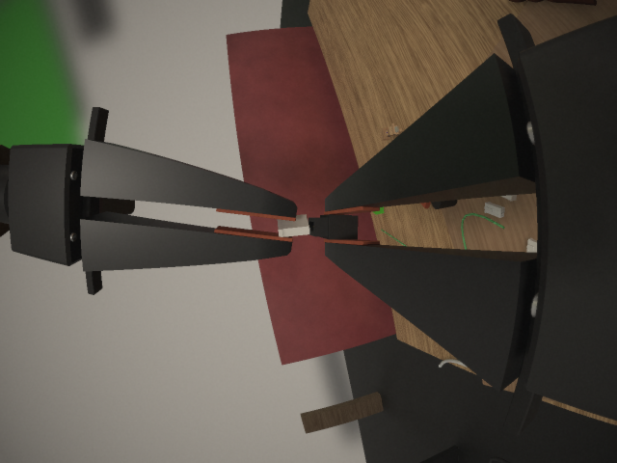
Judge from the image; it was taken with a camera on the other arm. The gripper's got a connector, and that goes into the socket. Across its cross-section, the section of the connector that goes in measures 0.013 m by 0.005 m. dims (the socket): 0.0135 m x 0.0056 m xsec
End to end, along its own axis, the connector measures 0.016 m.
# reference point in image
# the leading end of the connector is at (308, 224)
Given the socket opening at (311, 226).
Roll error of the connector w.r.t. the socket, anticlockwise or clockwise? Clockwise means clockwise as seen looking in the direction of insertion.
clockwise
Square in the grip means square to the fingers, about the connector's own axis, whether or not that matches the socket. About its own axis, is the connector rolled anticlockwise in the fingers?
no
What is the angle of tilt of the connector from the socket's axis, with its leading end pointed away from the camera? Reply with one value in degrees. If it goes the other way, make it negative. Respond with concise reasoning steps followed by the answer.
If it were straight, the connector would be seen about 79° from end-on
It's seen about 84° from end-on
Its back end leans 84 - 79 = 5° further from the camera, so its leading end points nearer to the camera
Final answer: -5
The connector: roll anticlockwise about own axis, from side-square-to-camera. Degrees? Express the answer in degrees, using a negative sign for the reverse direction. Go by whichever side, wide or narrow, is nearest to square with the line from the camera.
-31
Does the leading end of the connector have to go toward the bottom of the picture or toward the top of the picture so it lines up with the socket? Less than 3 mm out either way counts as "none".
none
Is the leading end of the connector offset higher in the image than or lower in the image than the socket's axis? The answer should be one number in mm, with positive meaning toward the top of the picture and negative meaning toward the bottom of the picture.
1.4
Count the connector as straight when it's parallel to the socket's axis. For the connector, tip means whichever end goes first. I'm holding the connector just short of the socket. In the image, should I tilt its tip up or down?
Down
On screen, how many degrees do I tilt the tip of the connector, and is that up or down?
7°, down
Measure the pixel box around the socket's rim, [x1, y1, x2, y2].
[308, 221, 313, 232]
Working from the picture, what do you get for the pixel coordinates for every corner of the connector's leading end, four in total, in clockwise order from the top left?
(306, 214), (309, 226), (310, 234), (306, 222)
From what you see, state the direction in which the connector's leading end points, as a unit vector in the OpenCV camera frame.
[0.99, -0.10, 0.10]
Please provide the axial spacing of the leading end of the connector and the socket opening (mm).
2.9
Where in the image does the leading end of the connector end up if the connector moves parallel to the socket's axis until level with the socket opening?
(313, 224)
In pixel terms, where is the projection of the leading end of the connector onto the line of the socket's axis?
(306, 226)
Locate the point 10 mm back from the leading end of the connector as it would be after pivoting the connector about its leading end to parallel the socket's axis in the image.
(289, 223)
